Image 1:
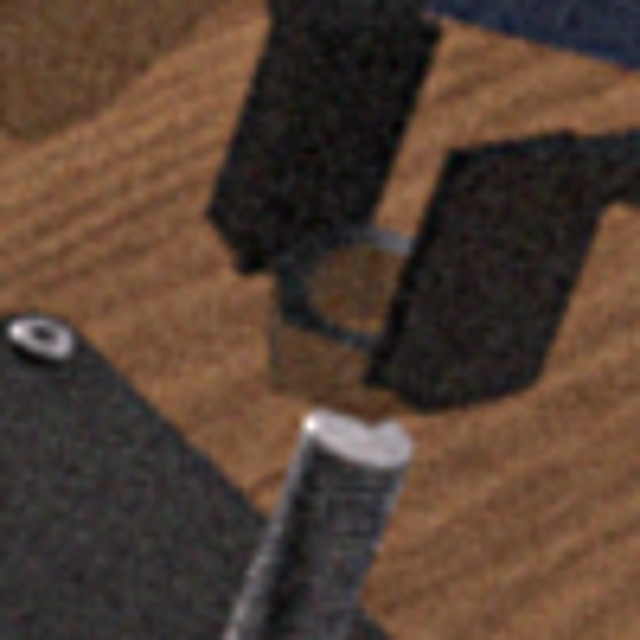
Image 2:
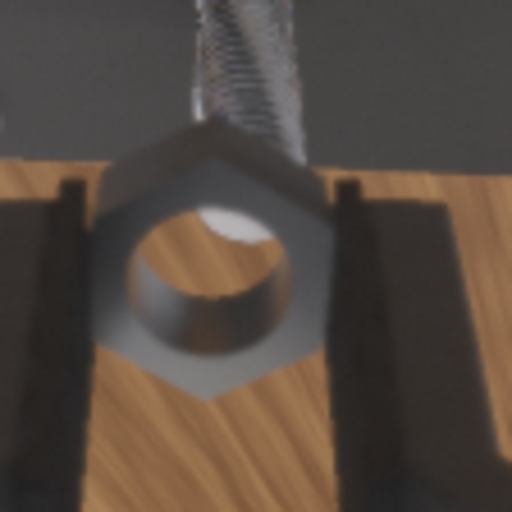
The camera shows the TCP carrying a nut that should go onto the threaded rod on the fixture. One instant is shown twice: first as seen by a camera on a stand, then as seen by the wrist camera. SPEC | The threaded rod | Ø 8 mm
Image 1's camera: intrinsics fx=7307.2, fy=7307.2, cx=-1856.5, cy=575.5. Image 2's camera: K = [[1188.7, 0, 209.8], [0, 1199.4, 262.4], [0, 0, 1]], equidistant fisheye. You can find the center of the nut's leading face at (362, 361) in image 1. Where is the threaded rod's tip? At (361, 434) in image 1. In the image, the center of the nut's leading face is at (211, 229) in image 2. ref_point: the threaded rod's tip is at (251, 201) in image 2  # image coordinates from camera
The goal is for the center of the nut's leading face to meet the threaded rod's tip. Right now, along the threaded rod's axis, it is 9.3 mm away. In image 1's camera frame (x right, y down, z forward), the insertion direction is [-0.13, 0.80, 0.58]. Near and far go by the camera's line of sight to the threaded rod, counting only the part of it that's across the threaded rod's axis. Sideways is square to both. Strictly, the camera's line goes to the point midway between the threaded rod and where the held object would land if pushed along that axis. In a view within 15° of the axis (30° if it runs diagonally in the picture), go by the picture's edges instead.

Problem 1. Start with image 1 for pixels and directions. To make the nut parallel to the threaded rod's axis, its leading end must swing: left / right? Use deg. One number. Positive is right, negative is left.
-9.5
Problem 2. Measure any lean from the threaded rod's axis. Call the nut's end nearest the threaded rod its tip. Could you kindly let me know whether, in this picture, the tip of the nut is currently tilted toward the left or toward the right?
The tip is tilted toward the right.
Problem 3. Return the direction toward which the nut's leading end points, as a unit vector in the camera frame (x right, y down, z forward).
[0.11, 0.73, 0.68]
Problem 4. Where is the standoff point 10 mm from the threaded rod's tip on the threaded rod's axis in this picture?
(404, 320)
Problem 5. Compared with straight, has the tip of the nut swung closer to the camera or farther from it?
farther
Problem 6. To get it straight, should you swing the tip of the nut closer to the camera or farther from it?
closer
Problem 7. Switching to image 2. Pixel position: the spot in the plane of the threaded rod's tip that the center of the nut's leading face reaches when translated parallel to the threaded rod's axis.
(211, 132)
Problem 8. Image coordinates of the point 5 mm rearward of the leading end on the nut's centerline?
(210, 270)
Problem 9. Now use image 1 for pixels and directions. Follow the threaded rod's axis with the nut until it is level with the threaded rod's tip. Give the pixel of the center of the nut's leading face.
(322, 467)
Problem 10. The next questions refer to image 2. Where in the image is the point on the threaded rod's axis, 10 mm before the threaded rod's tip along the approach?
(255, 308)
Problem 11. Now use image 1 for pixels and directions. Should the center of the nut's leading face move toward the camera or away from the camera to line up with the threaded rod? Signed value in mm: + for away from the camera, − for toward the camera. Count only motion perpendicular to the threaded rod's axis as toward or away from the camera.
6
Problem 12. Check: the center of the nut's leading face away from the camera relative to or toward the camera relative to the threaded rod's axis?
toward
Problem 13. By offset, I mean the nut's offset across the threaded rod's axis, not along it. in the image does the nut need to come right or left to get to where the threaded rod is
right
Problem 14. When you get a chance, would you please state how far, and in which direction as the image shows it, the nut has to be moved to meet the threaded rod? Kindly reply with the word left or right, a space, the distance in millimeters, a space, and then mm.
right 2 mm
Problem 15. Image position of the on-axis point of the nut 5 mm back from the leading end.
(369, 308)
